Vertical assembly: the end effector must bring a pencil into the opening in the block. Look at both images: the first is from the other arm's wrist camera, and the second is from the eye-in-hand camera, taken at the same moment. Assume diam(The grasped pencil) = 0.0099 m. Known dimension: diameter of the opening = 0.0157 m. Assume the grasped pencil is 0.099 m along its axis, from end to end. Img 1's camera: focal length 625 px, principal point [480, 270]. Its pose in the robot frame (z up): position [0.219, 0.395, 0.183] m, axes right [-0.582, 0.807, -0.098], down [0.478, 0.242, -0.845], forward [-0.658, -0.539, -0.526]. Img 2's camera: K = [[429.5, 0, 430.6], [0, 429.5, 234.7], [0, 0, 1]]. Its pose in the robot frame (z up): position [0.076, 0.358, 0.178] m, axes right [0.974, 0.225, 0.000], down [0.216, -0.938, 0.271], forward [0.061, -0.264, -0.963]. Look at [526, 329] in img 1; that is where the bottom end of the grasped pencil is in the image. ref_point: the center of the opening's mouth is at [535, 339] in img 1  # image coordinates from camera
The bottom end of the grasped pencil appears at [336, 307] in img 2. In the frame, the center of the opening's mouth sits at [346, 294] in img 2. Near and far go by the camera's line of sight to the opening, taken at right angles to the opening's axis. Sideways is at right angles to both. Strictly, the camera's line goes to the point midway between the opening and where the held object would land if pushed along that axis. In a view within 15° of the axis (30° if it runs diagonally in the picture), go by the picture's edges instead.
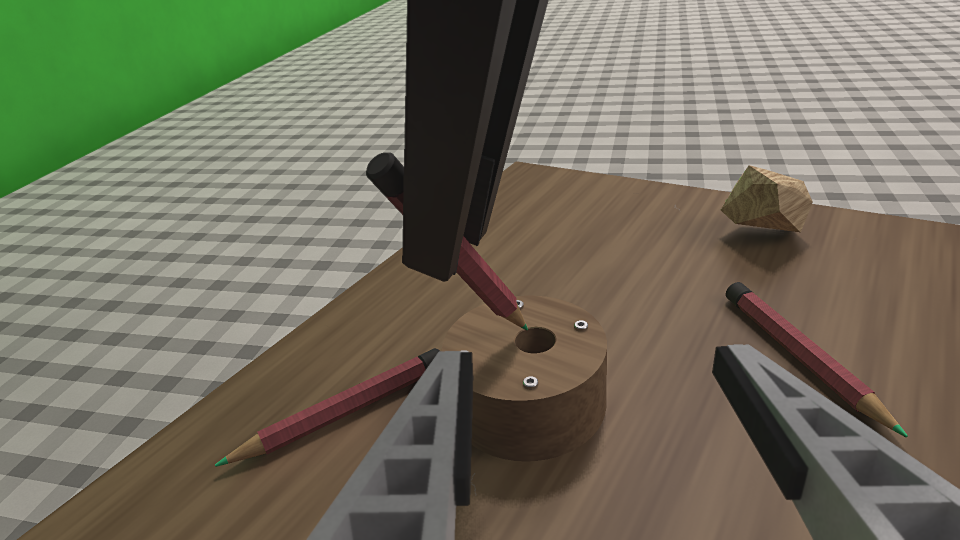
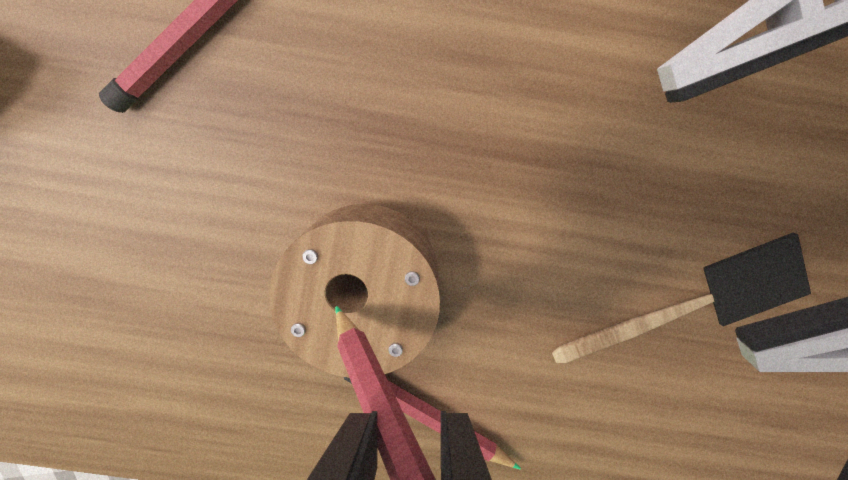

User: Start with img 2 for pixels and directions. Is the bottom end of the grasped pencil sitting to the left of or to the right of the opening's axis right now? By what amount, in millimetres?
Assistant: left, 1.3 mm

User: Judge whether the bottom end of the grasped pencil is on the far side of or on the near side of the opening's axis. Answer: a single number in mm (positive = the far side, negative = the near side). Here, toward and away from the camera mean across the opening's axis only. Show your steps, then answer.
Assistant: Img 2: leading end at [336, 307], opening at [346, 294]
Img 1: leading end at [526, 329], opening at [535, 339]
Let g be the gap along the axis, d the offset away from img 2's camera, and s the offset to the right in img 2
s ≈ -1.3 mm
In img 2 it looks 5.7 mm out along the axis: 0.44 g + 0.9 d + 0.01 s = 5.7
In img 1 it looks 4.2 mm out along the axis: 0.78 g + 0.46 d - 0.42 s = 4.2
Solving: g = 1.3 mm, d = 5.7 mm
Final answer: 5.7

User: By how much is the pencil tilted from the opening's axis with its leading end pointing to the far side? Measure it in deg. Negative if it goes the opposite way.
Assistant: -2

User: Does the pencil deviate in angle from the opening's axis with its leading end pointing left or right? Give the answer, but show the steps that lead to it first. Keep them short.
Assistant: Leading end at [336, 307]
50 mm back along its center line: [383, 414]
If it were straight, that would be at [295, 391]
The difference has a component of 91.9 px right
At about 3.7 px/mm, that's 91.9 / 3.7 = 24.8 mm
Its tail end leans asin(24.8 / 50) = 30° that way, so its leading end points left
Final answer: left
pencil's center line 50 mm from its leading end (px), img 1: [464, 259]
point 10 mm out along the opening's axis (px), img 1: [533, 318]
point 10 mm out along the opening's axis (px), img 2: [341, 306]
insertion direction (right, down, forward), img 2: [0.00, -0.27, 0.96]
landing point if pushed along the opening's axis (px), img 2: [337, 305]
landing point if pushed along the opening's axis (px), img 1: [527, 331]

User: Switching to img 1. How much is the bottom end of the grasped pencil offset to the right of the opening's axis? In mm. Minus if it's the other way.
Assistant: -2.9
